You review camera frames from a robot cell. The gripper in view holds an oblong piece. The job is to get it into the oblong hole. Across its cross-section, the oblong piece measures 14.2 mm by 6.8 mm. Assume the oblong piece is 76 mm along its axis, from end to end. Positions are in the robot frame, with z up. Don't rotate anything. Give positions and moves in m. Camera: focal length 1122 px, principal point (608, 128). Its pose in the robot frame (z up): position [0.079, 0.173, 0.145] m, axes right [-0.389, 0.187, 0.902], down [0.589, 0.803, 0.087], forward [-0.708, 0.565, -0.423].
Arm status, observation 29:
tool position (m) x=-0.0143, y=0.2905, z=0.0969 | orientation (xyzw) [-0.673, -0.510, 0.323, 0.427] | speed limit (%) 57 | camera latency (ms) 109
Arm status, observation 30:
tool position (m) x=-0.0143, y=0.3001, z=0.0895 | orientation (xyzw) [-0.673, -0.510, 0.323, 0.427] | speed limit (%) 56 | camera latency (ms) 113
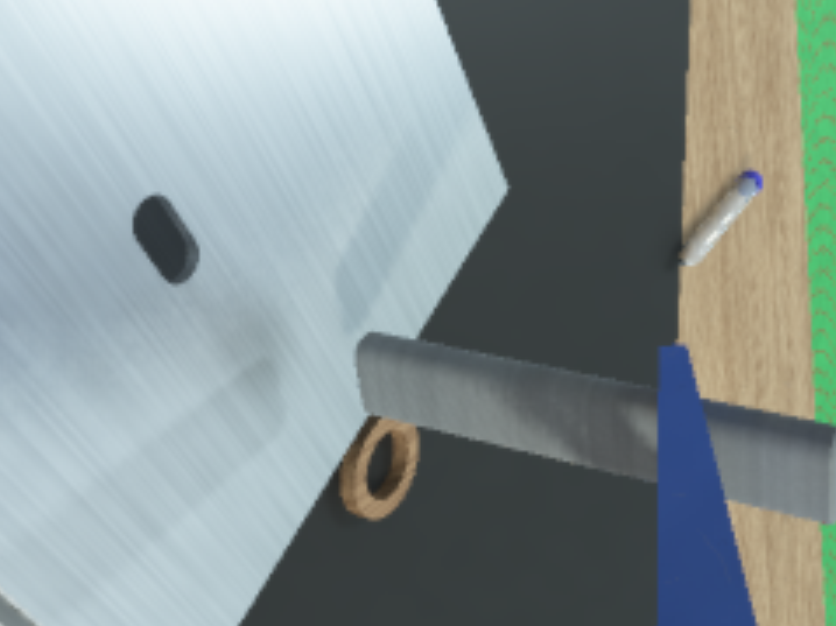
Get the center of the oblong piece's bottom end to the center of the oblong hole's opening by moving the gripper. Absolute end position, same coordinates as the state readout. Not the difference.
x=-0.0010, y=0.2621, z=0.0790
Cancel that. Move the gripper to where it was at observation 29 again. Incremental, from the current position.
x=0.0000, y=-0.0096, z=0.0074
